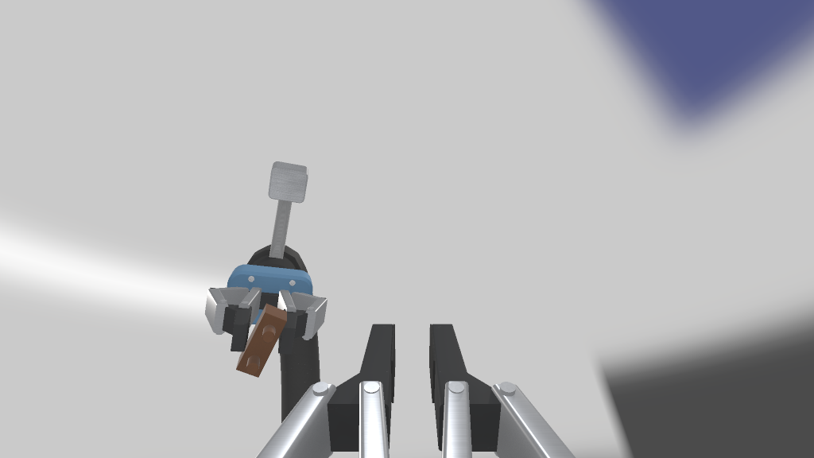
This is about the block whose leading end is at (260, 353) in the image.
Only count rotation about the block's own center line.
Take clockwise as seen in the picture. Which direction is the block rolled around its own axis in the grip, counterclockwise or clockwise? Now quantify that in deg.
Clockwise, 18°
